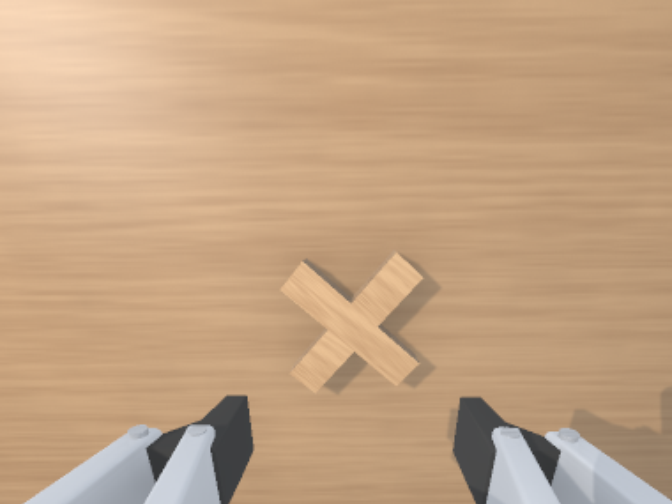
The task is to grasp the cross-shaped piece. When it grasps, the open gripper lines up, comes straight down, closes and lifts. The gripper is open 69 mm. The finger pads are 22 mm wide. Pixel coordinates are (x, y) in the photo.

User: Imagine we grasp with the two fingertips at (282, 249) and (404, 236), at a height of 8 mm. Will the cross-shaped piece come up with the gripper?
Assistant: No
